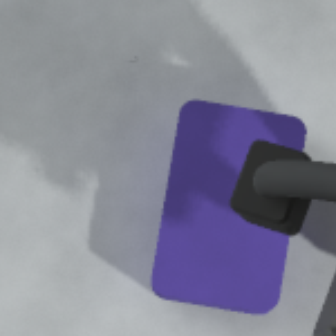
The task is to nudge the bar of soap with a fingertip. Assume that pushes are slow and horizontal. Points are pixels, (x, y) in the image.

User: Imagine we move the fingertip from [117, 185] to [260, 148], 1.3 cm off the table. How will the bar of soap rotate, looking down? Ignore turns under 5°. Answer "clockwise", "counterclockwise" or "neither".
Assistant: clockwise
